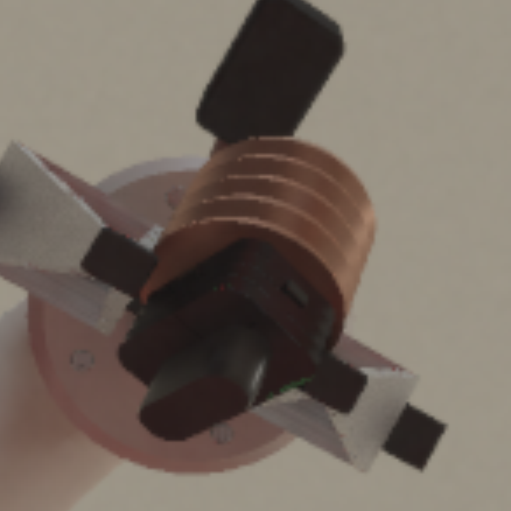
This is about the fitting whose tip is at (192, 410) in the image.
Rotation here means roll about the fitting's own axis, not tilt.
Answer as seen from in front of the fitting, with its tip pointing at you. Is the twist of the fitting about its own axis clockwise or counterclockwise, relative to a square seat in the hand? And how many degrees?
Clockwise, 18.7°
